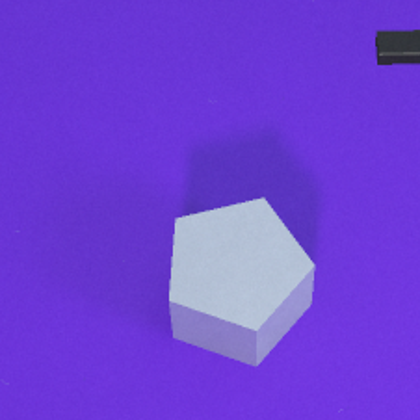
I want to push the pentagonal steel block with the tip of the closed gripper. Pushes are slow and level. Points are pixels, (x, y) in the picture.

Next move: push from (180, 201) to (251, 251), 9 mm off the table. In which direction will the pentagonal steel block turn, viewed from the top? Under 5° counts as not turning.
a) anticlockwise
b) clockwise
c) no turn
b
